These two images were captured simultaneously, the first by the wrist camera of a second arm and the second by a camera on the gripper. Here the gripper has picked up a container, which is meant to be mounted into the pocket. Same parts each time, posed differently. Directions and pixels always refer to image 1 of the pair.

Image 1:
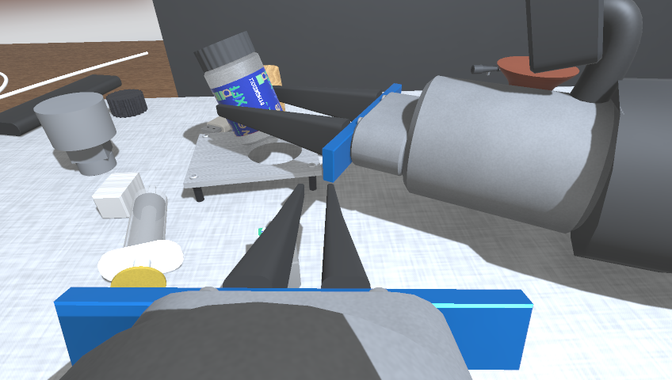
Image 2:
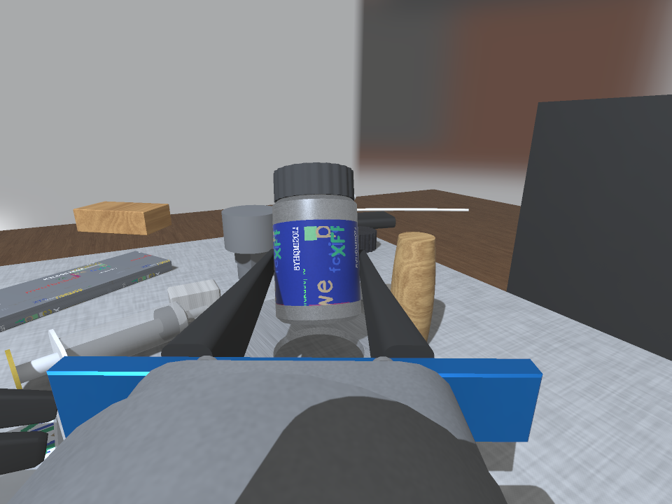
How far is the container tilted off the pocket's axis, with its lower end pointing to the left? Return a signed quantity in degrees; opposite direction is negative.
-18
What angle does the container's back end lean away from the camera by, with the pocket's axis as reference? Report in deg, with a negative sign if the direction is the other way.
+11
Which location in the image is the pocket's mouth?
(274, 150)

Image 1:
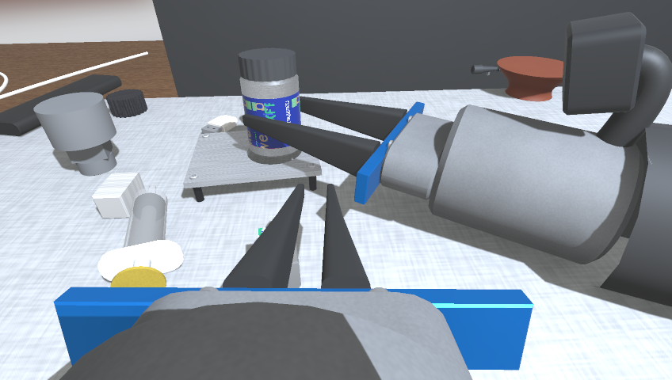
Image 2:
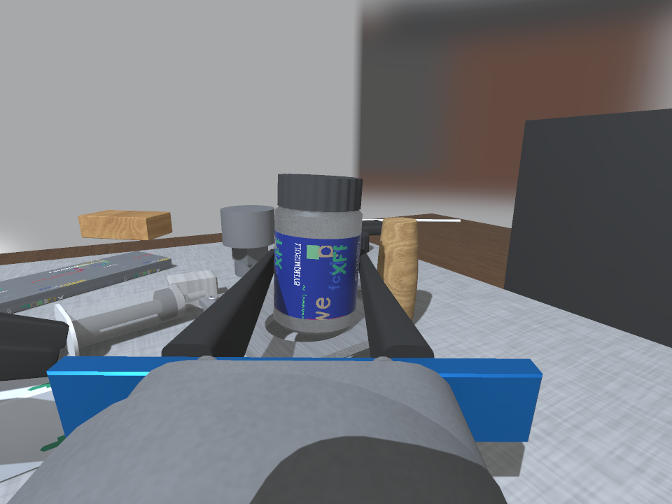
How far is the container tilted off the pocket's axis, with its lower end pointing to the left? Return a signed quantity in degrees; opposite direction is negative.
+1
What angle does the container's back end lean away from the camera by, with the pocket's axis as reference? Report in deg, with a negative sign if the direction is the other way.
+3
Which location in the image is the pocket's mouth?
(274, 150)

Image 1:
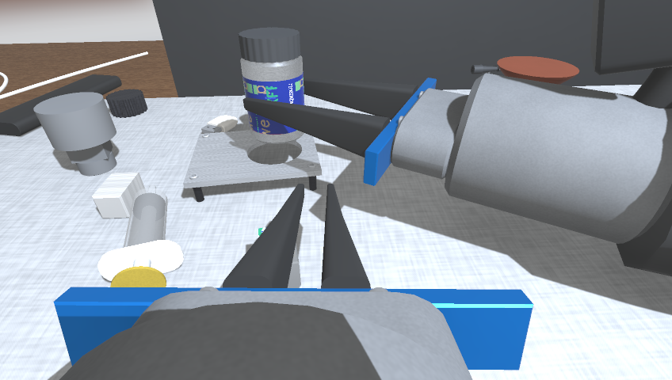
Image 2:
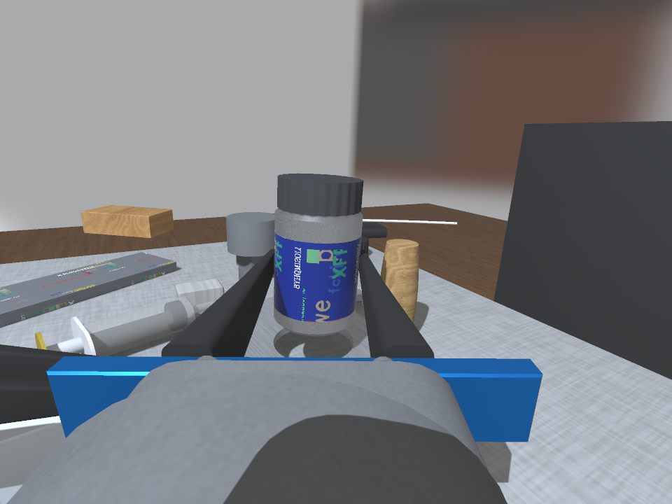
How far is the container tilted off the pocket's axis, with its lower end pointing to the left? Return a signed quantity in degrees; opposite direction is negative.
+1
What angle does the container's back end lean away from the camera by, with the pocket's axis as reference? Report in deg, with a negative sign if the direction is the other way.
+1
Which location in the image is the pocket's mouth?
(274, 150)

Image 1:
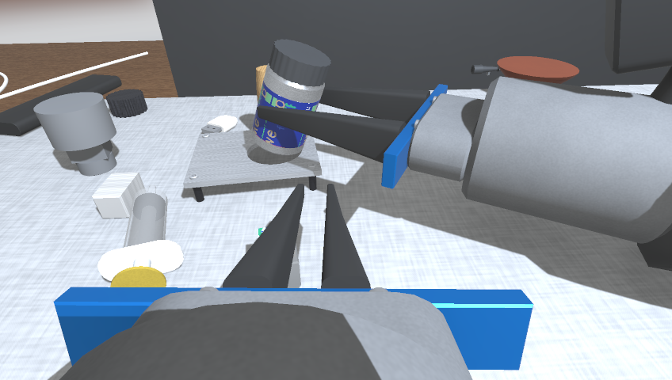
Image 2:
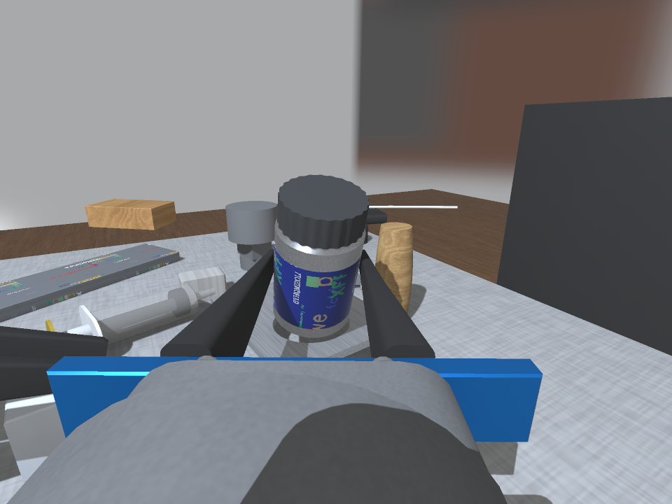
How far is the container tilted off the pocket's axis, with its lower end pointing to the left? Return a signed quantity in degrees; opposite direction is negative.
+19
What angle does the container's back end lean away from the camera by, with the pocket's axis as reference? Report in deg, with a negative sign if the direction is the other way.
-7
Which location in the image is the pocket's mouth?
(274, 150)

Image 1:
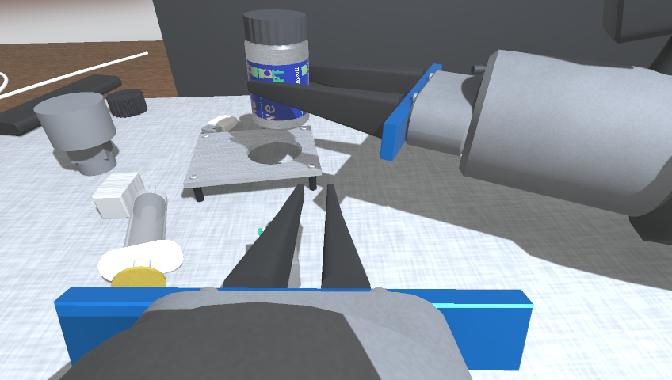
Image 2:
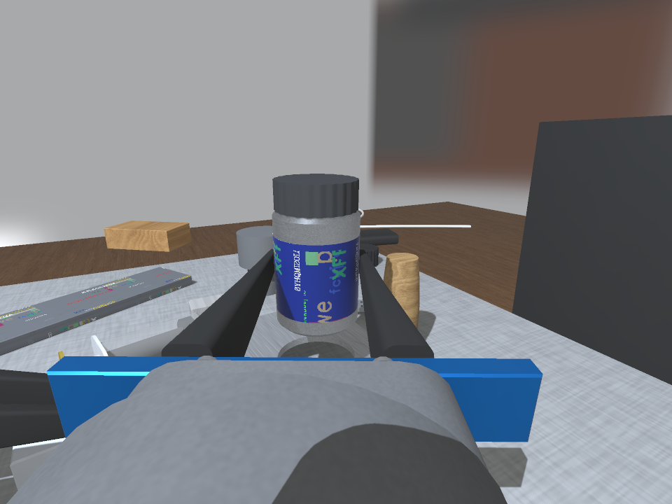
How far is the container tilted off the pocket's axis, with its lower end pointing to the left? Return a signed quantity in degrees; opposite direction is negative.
+2
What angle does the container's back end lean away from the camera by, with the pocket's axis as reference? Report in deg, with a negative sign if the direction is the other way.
0
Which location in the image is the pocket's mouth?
(274, 150)
